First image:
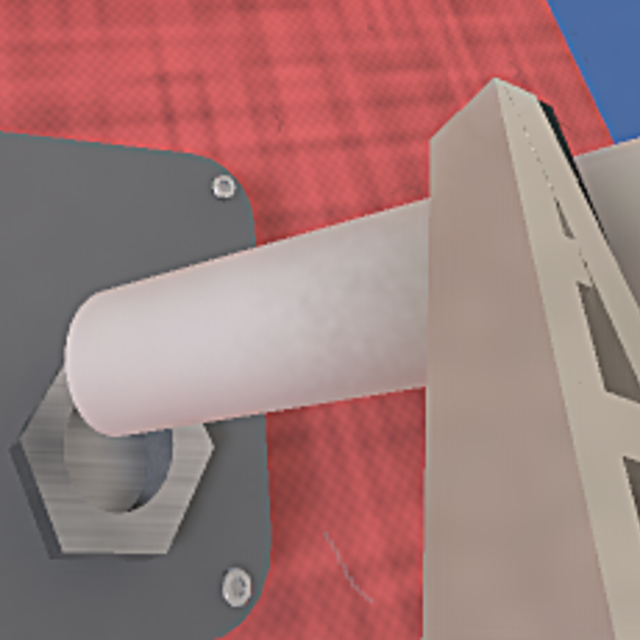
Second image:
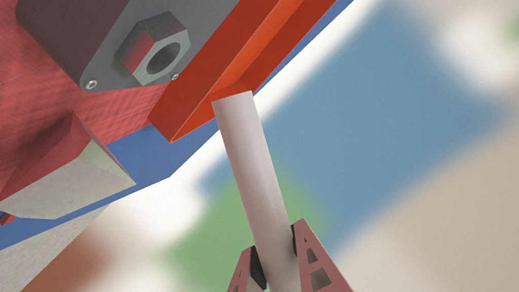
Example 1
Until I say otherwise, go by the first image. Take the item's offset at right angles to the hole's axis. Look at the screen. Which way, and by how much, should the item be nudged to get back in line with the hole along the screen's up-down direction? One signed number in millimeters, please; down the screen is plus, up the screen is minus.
+3.9 mm

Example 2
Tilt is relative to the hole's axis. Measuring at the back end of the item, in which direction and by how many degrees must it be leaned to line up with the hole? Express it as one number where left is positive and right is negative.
+28.3°

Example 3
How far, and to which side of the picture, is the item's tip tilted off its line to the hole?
28.3° to the left

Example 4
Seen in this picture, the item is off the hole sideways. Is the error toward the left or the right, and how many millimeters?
Toward the left, 7.0 mm

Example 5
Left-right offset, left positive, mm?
7.0 mm

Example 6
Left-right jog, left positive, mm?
-7.0 mm
